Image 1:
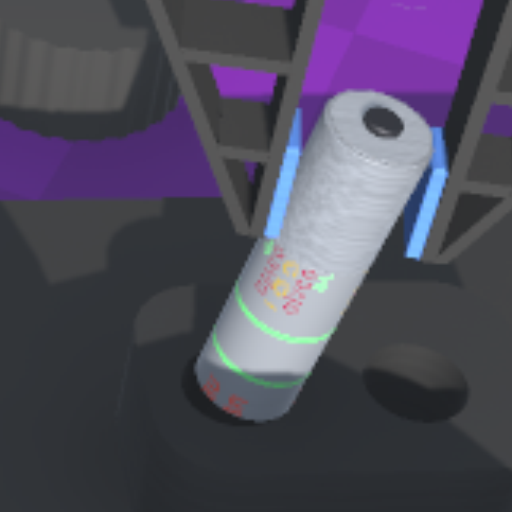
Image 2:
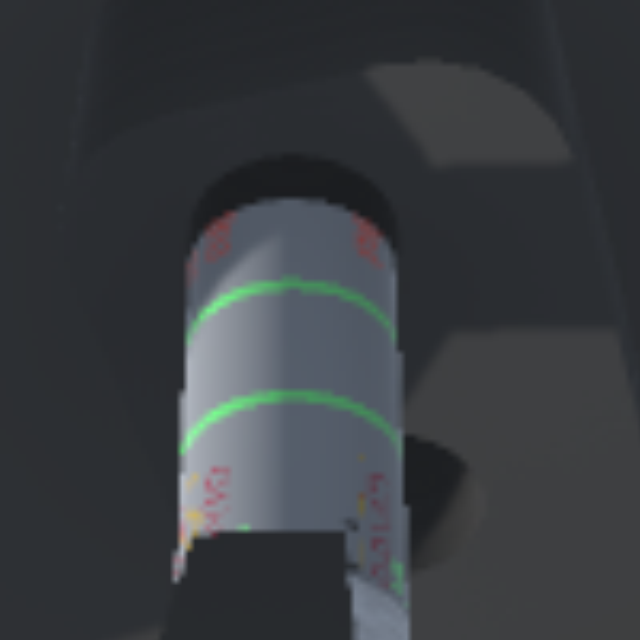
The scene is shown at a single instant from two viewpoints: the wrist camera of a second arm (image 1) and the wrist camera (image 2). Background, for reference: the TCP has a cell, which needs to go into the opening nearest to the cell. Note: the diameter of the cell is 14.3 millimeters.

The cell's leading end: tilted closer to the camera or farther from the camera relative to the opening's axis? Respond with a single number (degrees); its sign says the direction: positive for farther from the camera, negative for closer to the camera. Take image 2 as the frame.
-10
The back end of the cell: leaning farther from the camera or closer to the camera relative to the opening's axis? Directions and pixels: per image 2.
farther
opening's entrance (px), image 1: [233, 386]
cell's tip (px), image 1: [243, 382]
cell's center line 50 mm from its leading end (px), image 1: [381, 126]
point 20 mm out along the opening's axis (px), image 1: [258, 287]
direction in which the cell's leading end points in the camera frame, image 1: [-0.19, 0.70, 0.69]
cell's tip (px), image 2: [292, 266]
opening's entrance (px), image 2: [293, 242]
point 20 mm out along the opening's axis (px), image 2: [291, 434]
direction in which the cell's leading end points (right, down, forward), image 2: [-0.01, -0.73, 0.68]
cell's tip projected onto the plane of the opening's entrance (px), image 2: [292, 256]
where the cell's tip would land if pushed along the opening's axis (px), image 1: [242, 388]
